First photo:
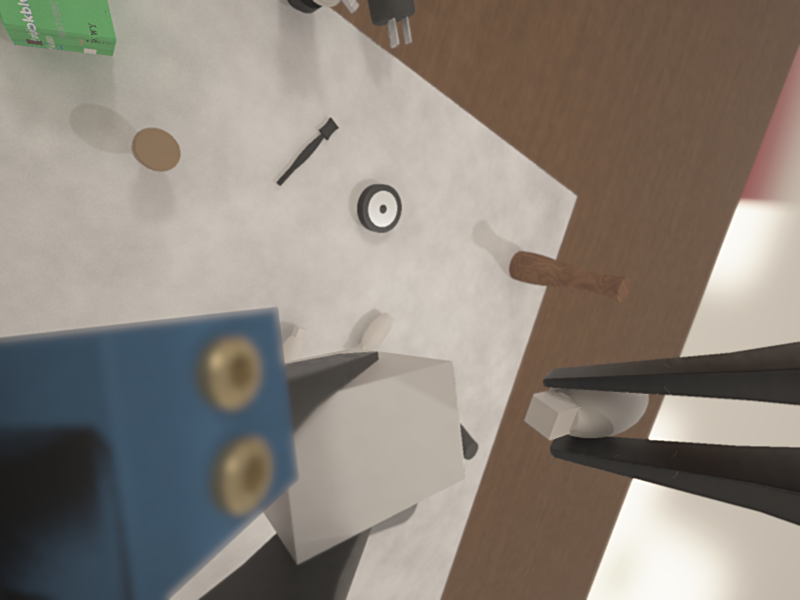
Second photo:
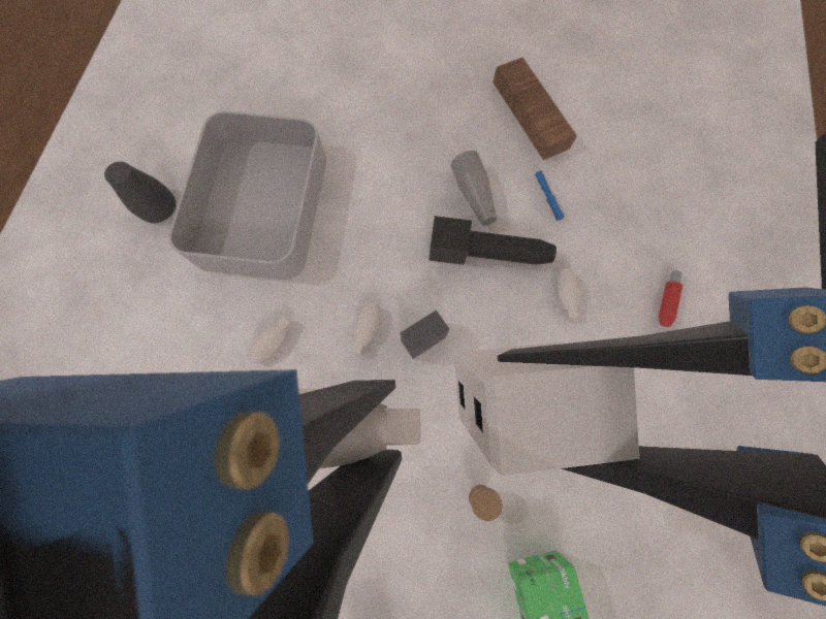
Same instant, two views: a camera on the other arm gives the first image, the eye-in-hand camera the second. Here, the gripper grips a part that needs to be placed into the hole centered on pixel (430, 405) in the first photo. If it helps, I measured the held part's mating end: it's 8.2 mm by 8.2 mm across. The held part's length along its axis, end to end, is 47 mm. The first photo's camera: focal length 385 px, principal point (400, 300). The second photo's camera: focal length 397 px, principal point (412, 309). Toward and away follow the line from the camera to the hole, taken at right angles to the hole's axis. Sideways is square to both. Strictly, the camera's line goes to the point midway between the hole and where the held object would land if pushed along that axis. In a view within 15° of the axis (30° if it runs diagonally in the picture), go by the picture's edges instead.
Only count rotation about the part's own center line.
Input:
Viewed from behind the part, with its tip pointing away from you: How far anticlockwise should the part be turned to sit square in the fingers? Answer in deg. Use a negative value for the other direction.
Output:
-24
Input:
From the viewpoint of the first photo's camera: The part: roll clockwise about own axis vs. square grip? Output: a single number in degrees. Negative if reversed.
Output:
24
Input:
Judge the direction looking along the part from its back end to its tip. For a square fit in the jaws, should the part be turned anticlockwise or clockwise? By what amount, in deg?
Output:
Clockwise, 24°
